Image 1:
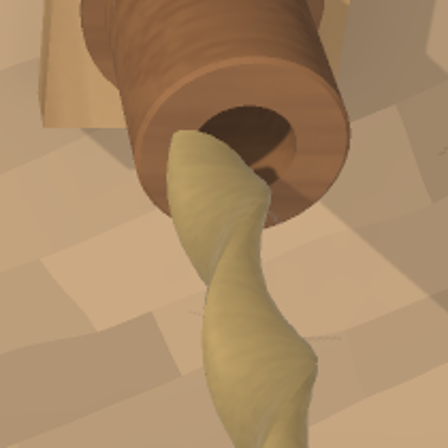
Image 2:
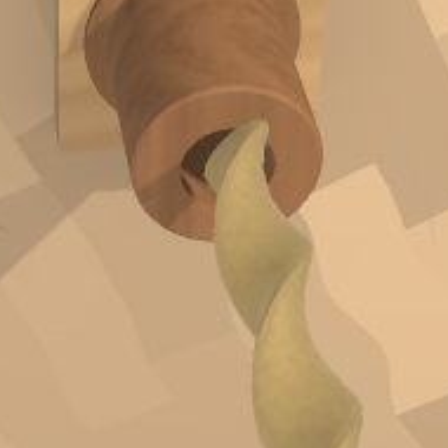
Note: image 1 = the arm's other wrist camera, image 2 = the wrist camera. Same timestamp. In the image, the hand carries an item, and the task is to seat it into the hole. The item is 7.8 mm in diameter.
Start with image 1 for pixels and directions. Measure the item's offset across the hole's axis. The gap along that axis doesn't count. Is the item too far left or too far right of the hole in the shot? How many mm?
Left, 2.6 mm
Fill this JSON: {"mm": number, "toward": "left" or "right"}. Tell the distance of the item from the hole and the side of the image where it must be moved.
{"mm": 2.6, "toward": "right"}
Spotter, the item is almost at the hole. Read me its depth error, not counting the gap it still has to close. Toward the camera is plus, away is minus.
+1.3 mm
